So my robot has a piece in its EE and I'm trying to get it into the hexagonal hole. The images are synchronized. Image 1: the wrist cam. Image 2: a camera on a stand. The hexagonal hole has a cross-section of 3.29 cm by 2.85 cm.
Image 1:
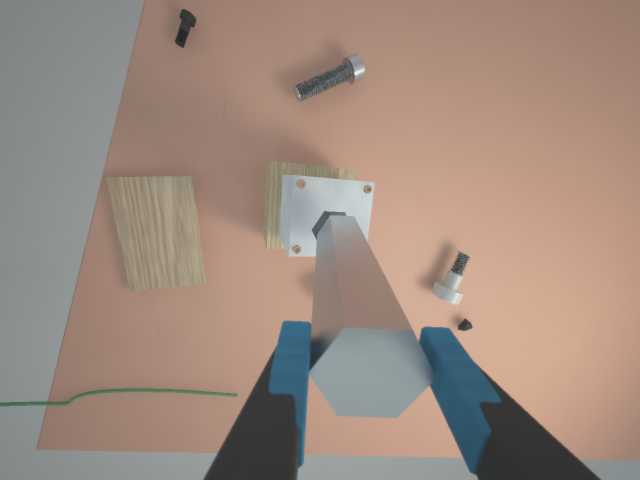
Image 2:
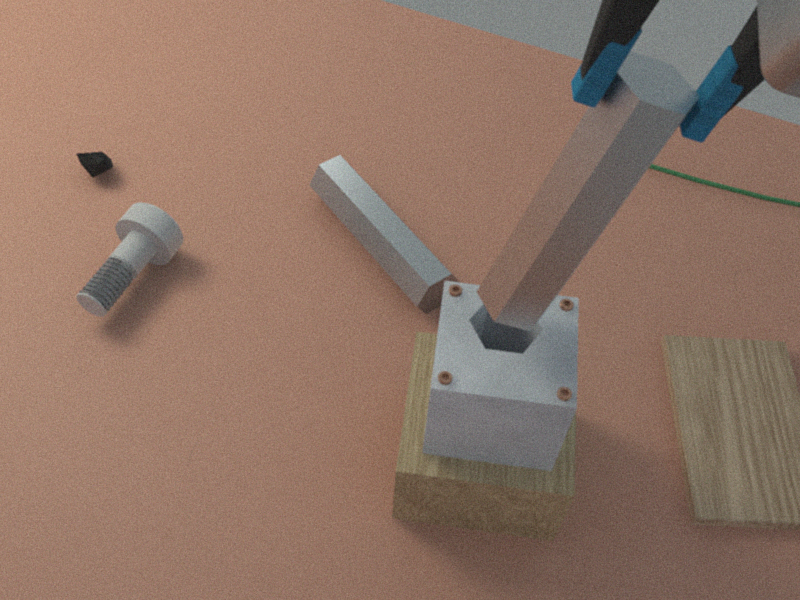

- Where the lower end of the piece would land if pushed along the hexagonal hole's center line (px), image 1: (332, 230)
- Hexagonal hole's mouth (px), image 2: (505, 324)
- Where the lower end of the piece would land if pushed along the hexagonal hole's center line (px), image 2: (505, 324)
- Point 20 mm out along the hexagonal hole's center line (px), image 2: (512, 297)
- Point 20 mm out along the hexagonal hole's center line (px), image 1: (342, 236)
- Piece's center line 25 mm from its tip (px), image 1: (343, 248)
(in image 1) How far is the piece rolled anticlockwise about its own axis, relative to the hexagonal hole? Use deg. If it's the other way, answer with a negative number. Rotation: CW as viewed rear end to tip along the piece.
3
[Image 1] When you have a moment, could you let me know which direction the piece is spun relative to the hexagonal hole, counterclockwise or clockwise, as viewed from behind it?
Counterclockwise
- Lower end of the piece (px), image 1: (340, 235)
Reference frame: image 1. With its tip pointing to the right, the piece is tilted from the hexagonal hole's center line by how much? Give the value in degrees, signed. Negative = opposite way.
16
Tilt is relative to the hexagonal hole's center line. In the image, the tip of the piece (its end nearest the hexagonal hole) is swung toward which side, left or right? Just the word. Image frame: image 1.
right
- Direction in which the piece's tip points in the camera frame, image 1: [0.01, -0.31, 0.95]
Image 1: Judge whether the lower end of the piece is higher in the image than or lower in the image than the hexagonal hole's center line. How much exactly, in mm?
0.0 mm
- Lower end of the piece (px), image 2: (511, 301)
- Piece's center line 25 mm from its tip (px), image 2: (536, 263)
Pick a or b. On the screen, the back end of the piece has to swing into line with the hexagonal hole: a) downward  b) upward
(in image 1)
b
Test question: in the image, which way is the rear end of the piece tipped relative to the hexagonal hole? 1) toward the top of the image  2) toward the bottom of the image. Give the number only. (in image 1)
2
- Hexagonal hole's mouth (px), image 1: (332, 230)
